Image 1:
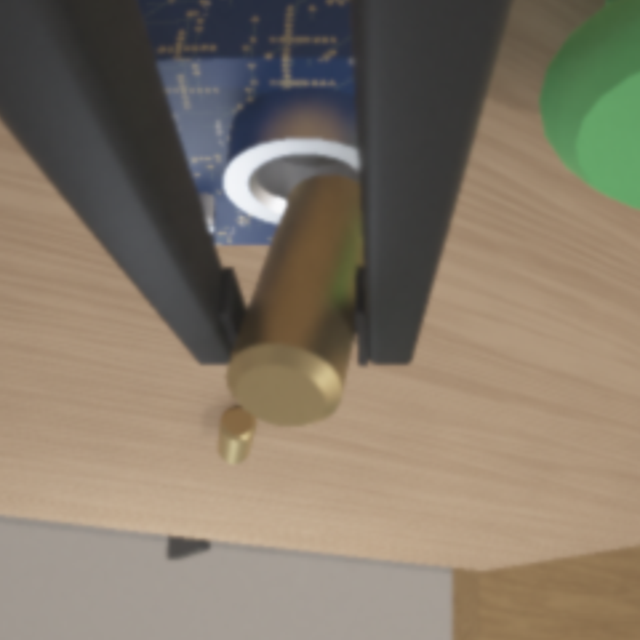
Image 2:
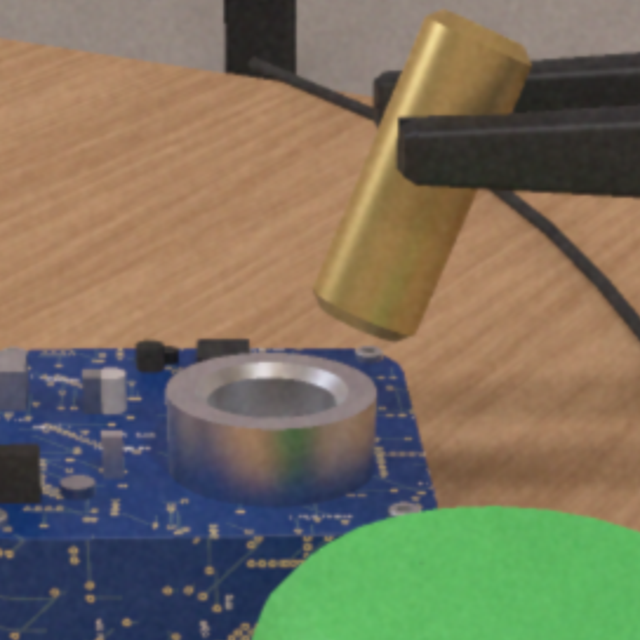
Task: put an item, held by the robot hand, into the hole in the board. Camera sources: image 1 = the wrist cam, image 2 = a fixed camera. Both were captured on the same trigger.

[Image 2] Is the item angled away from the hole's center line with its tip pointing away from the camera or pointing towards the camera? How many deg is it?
10° towards
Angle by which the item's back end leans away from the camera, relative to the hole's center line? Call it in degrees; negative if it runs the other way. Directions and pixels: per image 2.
10
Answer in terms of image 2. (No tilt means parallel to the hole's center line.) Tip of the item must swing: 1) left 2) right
2
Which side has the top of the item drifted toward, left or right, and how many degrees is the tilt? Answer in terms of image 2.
Right, 22°
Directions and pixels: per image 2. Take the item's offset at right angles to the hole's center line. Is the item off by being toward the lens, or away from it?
Toward the lens, 5 mm.
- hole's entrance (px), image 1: [307, 186]
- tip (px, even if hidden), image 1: [334, 207]
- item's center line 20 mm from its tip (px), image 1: [313, 279]
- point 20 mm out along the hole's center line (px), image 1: [302, 277]
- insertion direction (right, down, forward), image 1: [0.01, -0.98, 0.18]
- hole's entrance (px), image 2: [271, 389]
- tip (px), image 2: [358, 323]
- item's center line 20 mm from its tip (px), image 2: [412, 196]
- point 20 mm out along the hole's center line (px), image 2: [270, 260]
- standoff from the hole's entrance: 12 mm
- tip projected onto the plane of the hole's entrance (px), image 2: [357, 402]
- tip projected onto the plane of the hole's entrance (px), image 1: [336, 150]
